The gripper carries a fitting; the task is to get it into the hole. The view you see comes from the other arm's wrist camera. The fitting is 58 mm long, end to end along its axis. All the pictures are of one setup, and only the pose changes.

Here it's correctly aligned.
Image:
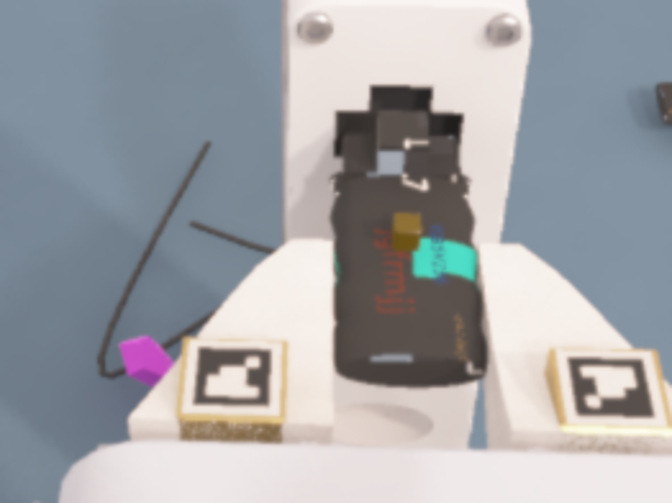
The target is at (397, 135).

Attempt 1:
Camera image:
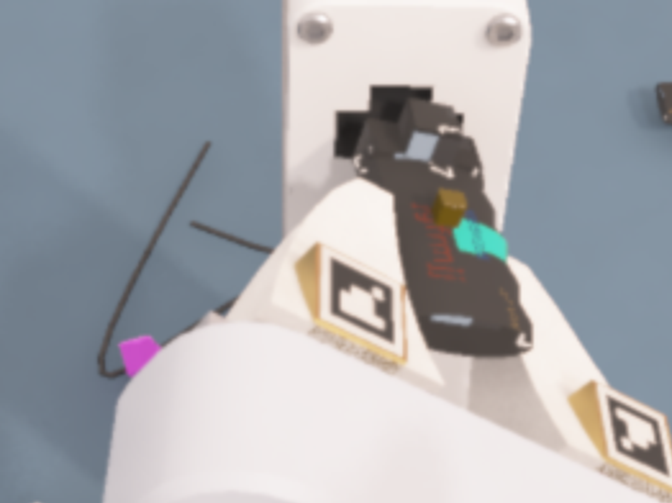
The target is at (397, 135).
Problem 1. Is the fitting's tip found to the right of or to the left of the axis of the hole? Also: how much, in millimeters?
right, 2.8 mm

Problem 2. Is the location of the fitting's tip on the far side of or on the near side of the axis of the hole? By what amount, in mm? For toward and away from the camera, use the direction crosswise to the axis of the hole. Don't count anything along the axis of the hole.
far side, 1.3 mm

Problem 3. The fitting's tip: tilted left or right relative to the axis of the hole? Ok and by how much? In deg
left, 6 degrees

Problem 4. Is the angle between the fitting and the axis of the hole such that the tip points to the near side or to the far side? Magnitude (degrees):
far side, 5 degrees

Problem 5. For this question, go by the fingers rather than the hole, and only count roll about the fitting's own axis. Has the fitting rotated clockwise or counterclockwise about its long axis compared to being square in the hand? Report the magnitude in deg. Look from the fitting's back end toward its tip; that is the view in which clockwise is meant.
counterclockwise, 19 degrees

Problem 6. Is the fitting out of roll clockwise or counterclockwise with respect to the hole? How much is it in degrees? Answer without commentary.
clockwise, 15 degrees

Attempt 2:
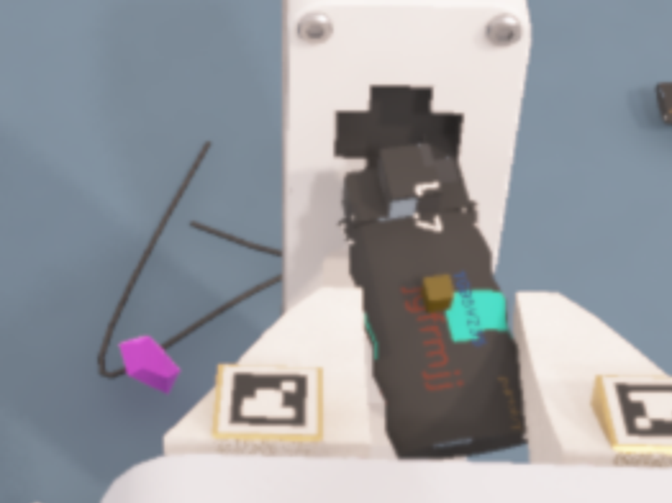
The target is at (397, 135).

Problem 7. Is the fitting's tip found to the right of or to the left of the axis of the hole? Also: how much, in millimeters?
left, 0.4 mm

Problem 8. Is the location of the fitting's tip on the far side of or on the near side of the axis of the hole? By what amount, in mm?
far side, 0.2 mm

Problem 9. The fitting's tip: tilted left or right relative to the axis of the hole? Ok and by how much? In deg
left, 10 degrees

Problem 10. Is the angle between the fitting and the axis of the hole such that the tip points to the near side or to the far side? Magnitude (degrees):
near side, 17 degrees

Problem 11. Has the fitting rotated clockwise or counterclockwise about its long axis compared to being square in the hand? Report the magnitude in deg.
clockwise, 2 degrees

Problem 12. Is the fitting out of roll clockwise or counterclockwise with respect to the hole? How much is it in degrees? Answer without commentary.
0 degrees

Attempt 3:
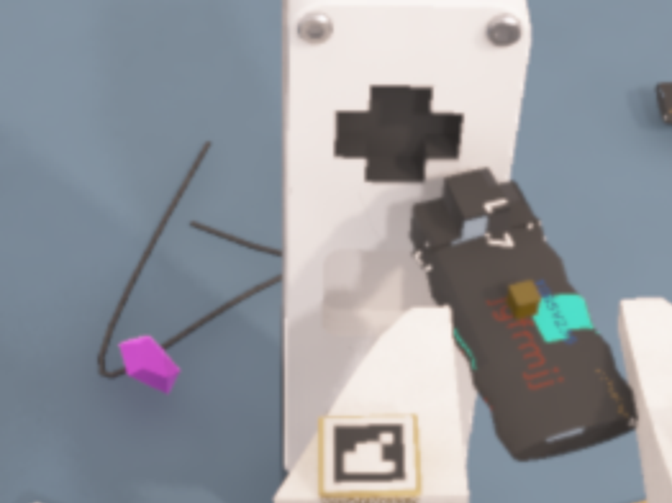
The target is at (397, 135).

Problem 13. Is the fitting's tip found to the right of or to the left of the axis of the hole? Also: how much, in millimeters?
right, 11.7 mm

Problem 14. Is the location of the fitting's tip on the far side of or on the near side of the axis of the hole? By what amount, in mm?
far side, 14.9 mm

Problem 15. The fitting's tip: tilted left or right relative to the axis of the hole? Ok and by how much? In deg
left, 17 degrees

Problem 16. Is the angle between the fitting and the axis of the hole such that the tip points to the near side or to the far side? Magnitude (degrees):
near side, 10 degrees

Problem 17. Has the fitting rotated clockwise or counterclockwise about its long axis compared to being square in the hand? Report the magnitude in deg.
clockwise, 5 degrees

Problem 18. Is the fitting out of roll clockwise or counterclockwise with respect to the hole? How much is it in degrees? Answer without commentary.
counterclockwise, 2 degrees

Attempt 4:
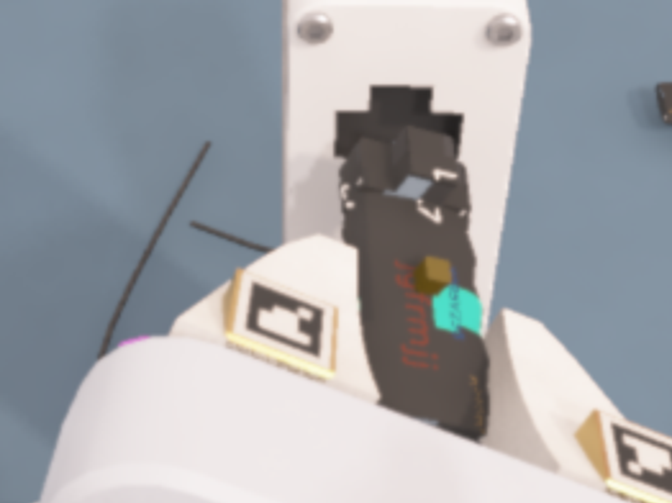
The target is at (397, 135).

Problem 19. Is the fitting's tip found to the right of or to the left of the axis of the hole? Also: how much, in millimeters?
right, 0.6 mm

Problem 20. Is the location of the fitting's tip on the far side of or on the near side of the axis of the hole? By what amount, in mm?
near side, 5.0 mm

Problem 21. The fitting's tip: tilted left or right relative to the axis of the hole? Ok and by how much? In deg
left, 2 degrees

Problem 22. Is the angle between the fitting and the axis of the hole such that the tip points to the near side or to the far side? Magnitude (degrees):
near side, 12 degrees

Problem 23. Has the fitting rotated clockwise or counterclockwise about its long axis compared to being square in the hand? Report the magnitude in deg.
clockwise, 2 degrees

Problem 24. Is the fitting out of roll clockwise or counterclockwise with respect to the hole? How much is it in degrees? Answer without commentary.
clockwise, 23 degrees

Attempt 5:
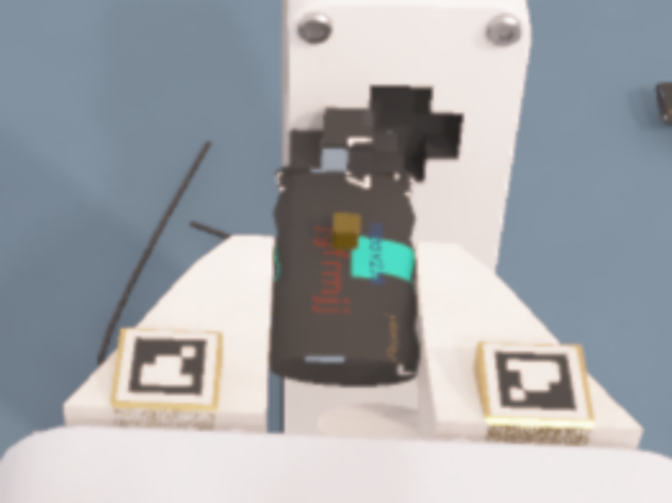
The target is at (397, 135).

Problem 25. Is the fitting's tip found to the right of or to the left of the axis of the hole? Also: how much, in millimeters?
left, 10.9 mm

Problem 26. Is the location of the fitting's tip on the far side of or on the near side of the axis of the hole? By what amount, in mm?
far side, 0.7 mm

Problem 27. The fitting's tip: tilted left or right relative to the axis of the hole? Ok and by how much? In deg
right, 1 degree

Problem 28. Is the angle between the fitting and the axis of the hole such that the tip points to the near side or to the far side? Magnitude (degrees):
near side, 3 degrees

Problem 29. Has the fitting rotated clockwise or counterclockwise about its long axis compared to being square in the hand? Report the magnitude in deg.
0 degrees

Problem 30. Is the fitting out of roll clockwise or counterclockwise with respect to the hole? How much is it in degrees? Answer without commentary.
clockwise, 1 degree

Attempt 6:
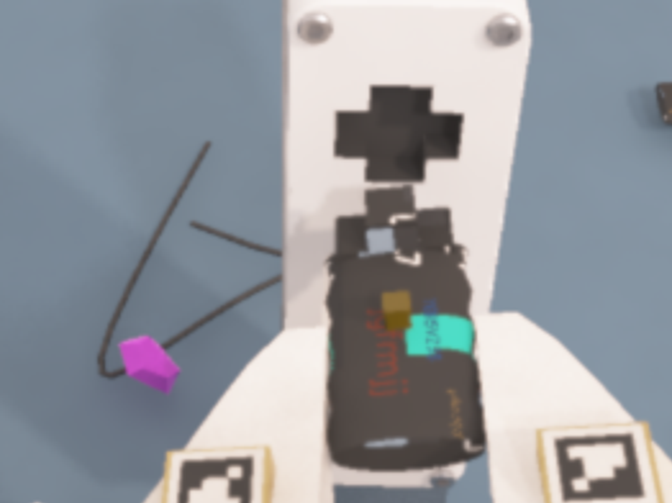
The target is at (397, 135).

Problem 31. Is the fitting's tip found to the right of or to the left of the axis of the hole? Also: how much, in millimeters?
left, 1.7 mm

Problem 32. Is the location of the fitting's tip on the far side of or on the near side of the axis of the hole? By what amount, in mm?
far side, 8.9 mm

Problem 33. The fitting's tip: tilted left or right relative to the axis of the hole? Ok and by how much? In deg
left, 1 degree

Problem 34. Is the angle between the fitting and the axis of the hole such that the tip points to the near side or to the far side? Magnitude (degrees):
far side, 2 degrees

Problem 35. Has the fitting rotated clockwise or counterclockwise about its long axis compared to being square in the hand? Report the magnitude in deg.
0 degrees

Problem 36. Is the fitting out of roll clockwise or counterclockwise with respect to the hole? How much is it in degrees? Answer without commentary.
counterclockwise, 8 degrees

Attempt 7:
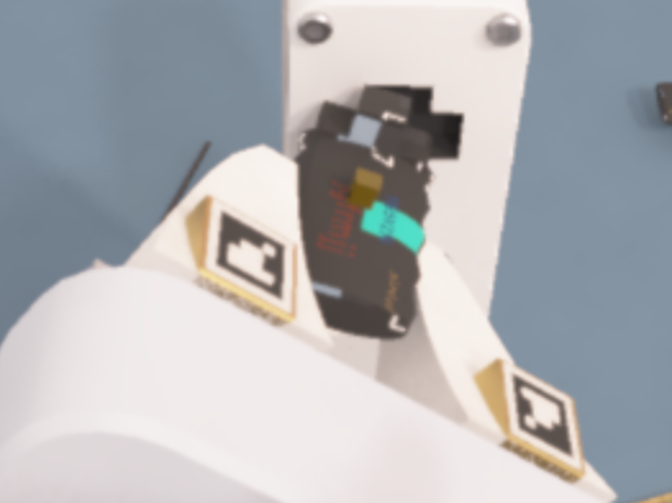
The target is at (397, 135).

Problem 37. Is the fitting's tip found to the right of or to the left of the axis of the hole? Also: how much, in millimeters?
left, 5.4 mm

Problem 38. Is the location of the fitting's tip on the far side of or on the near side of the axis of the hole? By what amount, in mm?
near side, 3.4 mm

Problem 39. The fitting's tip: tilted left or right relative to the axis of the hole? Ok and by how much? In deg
right, 7 degrees

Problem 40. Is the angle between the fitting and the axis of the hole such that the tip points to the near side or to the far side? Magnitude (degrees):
far side, 9 degrees

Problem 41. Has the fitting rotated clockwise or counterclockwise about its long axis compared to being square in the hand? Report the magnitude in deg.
counterclockwise, 21 degrees

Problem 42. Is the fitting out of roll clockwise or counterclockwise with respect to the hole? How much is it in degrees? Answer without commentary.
clockwise, 15 degrees
